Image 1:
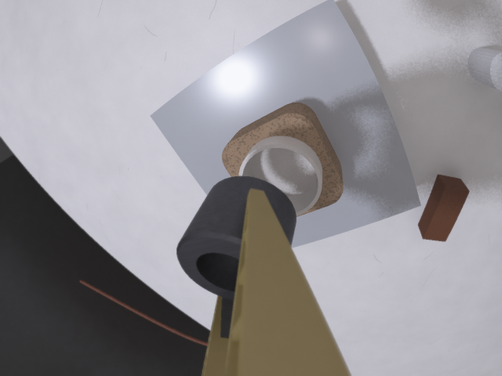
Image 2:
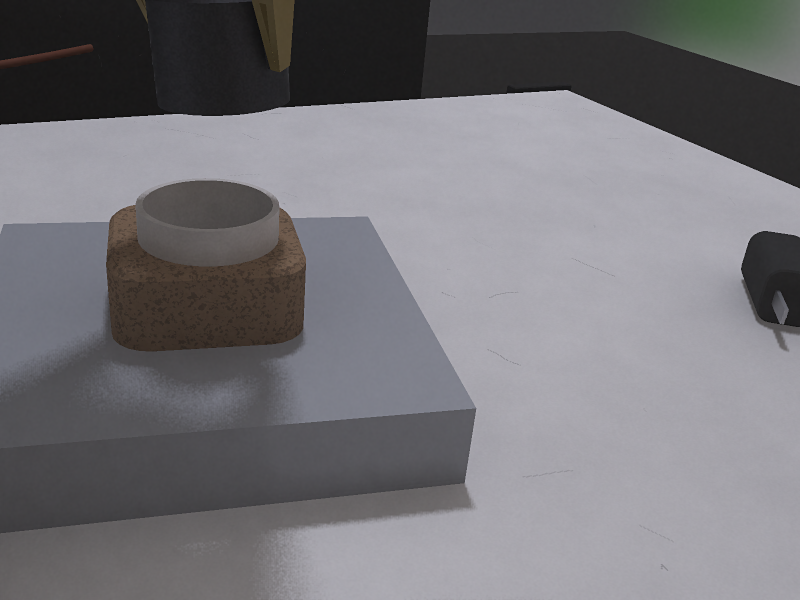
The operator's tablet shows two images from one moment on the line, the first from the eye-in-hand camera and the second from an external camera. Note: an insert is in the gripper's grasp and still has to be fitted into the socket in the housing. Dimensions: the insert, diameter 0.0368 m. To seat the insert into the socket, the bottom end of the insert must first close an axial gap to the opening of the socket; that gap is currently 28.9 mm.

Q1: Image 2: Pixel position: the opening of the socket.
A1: (208, 203)
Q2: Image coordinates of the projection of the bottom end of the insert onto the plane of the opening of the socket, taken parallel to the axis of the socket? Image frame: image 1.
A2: (265, 178)
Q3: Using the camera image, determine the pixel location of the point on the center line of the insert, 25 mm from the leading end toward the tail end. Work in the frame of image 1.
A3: (230, 263)
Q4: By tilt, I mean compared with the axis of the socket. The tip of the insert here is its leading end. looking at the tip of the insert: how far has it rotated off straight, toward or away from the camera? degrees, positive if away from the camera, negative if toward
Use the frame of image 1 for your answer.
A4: -5.5°
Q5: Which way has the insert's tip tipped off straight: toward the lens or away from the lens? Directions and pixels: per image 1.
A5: Toward the lens, by 5.5°.
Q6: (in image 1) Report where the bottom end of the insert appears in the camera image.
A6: (250, 214)
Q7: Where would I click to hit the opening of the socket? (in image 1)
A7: (279, 183)
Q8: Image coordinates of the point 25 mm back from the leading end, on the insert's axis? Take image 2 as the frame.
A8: (216, 7)
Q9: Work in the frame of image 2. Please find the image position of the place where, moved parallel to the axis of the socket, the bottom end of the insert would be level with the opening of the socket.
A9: (225, 196)
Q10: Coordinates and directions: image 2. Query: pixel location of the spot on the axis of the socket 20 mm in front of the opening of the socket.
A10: (207, 136)
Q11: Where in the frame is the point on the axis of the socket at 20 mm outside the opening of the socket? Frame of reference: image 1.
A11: (272, 207)
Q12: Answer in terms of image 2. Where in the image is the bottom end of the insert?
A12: (224, 100)
